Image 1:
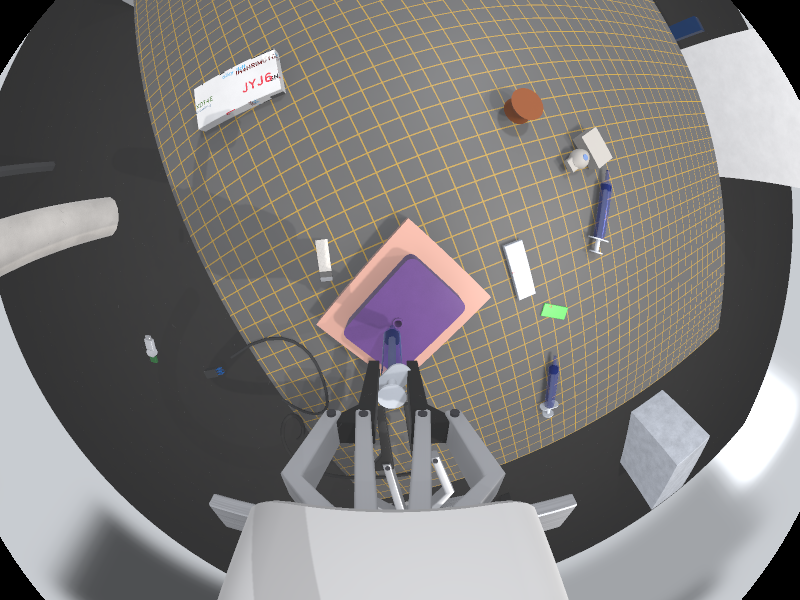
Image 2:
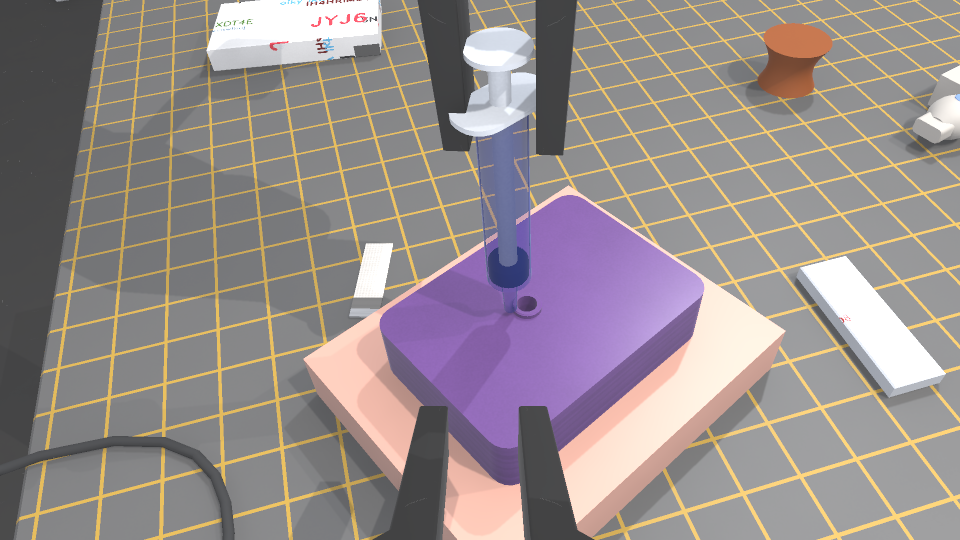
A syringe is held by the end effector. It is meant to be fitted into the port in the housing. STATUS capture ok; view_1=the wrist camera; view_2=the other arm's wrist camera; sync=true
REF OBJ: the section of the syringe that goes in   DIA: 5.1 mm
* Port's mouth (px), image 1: [398, 323]
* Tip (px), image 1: [392, 327]
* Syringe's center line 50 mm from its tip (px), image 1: [392, 356]
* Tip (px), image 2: [510, 308]
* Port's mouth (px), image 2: [526, 303]
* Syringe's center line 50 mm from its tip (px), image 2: [505, 193]
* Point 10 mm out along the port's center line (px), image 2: [526, 283]
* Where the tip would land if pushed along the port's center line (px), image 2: [510, 309]
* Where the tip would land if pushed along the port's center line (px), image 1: [392, 326]

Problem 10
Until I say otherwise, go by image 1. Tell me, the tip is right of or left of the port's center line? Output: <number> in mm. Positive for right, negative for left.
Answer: -5

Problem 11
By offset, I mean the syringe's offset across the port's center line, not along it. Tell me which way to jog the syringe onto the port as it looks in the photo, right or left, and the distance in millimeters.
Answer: Right, 5 millimeters

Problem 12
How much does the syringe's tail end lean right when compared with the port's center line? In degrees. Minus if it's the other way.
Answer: 0

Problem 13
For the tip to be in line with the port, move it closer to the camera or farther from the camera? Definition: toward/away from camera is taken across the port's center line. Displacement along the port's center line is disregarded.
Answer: Closer

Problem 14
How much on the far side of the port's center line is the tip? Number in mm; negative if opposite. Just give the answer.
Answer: 3
